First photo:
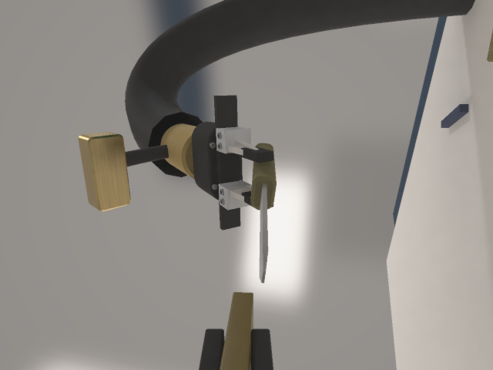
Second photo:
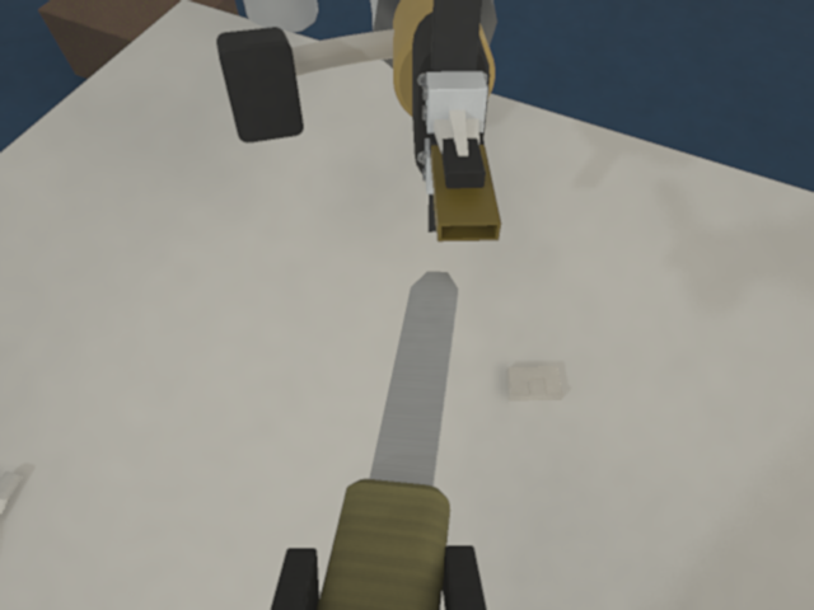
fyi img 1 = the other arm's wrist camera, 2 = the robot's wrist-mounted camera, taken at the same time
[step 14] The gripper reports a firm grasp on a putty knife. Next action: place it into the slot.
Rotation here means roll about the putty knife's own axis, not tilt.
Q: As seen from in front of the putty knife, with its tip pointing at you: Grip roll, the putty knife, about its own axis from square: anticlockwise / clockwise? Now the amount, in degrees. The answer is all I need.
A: 7° clockwise
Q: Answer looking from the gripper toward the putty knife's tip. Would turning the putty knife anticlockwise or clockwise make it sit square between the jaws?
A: Clockwise
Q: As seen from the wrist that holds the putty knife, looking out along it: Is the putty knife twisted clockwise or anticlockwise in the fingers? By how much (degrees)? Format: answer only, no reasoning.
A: 7° anticlockwise
